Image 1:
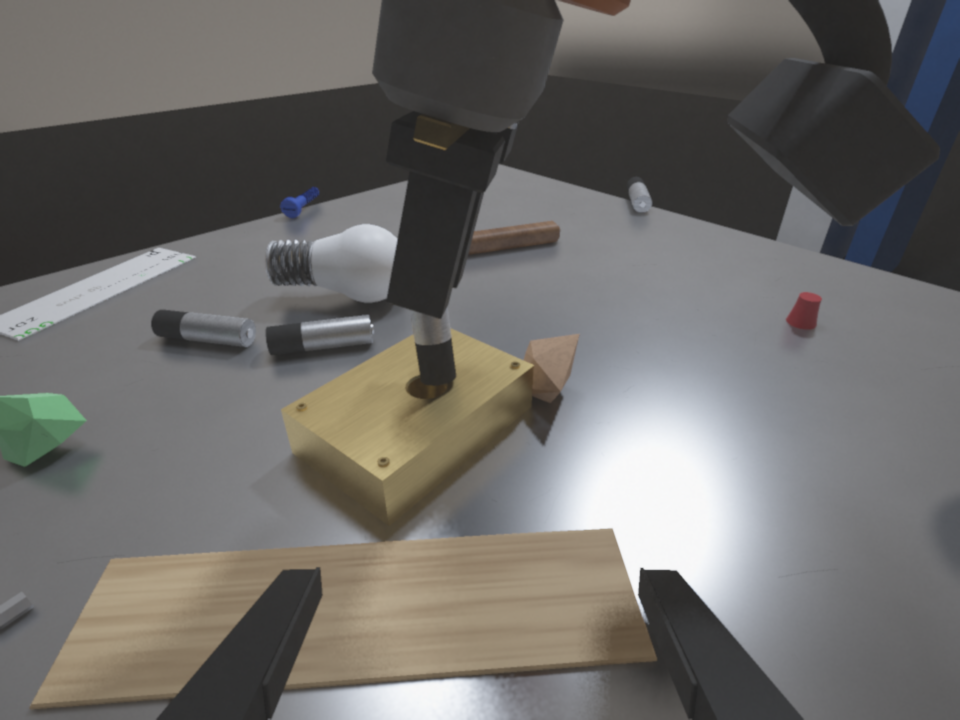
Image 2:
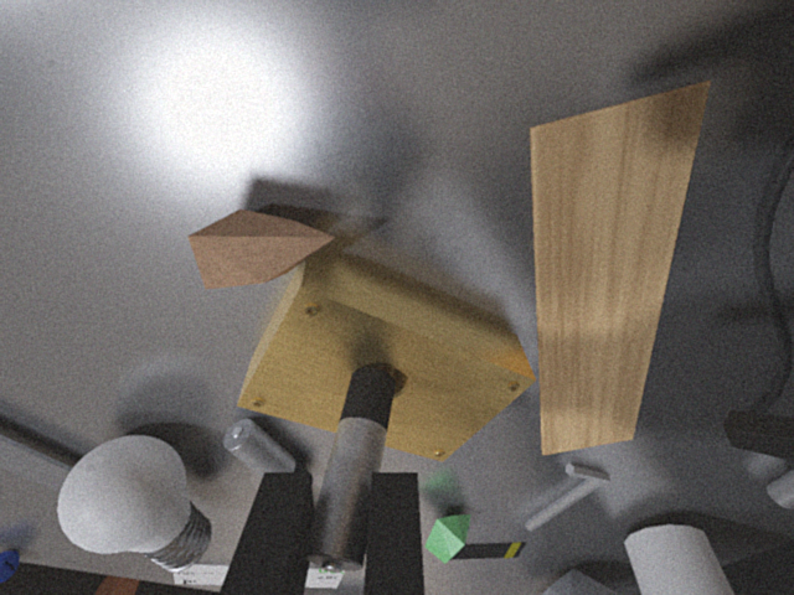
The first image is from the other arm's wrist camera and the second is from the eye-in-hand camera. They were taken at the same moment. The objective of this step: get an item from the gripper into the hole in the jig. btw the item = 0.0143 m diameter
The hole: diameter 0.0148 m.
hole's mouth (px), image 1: [426, 386]
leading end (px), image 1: [438, 378]
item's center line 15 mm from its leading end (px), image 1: [433, 343]
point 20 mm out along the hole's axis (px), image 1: [423, 343]
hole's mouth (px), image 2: [383, 384]
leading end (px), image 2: [373, 379]
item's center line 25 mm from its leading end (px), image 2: [356, 457]
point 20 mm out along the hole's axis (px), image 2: [385, 438]
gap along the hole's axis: 0.17 cm
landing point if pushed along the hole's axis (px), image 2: [373, 375]
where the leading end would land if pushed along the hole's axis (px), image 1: [439, 382]

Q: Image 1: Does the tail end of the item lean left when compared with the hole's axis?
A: yes

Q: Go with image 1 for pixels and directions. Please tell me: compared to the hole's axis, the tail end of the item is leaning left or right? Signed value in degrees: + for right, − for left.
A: -4

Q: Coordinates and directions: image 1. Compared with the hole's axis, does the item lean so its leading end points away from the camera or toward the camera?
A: toward

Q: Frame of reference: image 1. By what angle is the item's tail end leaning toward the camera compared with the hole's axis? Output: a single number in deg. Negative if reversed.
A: -14

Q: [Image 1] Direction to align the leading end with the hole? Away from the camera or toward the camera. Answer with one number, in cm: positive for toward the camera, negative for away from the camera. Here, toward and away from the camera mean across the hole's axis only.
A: +0.19
